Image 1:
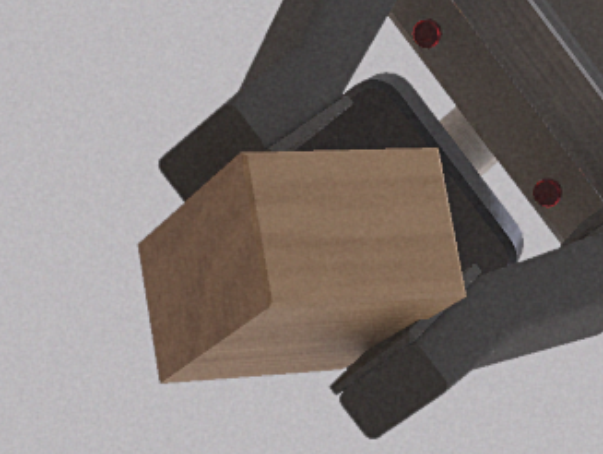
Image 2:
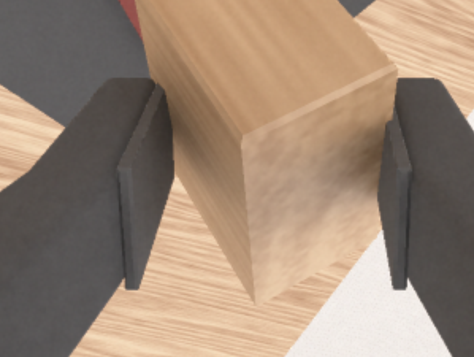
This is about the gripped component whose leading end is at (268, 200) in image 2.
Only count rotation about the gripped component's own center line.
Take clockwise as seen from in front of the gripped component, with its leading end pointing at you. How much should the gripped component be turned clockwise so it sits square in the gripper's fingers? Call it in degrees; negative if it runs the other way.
-31

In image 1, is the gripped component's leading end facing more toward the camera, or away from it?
Toward
